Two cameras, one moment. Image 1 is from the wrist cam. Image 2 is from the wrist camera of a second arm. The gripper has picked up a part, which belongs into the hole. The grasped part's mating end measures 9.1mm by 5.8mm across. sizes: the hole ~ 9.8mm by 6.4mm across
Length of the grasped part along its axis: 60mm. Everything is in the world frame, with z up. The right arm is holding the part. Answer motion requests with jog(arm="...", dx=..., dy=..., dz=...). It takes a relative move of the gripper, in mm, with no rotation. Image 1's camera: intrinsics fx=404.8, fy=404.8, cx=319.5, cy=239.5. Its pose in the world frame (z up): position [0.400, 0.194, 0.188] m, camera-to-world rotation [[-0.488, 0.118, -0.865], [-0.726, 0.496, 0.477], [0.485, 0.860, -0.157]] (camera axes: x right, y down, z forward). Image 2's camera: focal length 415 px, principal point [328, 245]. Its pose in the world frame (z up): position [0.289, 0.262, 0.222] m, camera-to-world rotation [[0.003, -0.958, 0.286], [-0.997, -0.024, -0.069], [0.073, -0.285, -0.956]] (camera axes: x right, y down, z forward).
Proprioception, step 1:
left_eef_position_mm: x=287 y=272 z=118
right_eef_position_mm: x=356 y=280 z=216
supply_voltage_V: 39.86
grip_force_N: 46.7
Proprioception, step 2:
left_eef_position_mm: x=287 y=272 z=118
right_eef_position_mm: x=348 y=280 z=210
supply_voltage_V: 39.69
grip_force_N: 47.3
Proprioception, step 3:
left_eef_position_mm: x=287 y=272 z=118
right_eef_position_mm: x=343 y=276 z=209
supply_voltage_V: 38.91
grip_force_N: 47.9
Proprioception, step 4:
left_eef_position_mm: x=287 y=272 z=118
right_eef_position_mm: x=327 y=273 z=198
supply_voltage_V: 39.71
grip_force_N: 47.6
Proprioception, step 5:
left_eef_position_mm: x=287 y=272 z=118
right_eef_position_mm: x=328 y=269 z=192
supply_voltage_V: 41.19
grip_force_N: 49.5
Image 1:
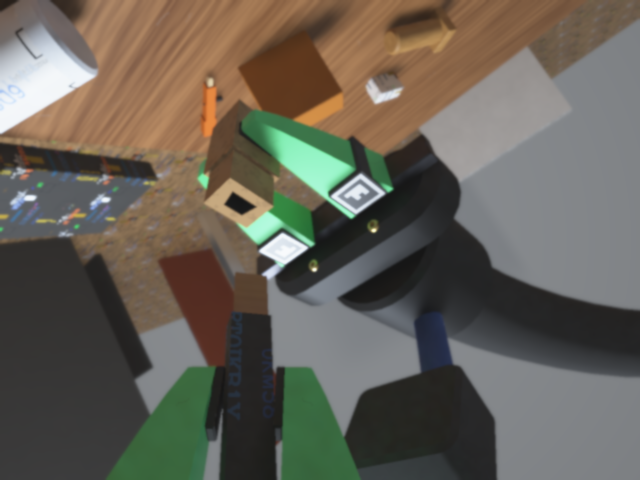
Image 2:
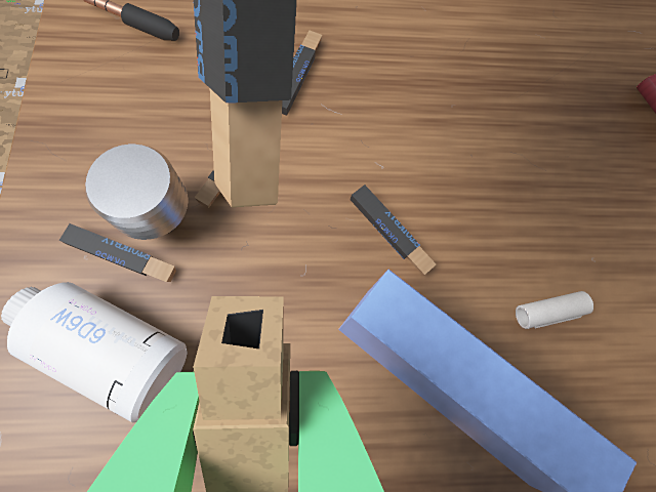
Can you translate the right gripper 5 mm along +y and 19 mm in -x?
jog(arm="right", dx=-19, dy=5, dz=0)
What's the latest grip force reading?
49.5 N
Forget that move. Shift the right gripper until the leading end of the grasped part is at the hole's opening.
jog(arm="right", dx=-16, dy=2, dz=-26)
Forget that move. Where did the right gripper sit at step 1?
x=356 y=280 z=216
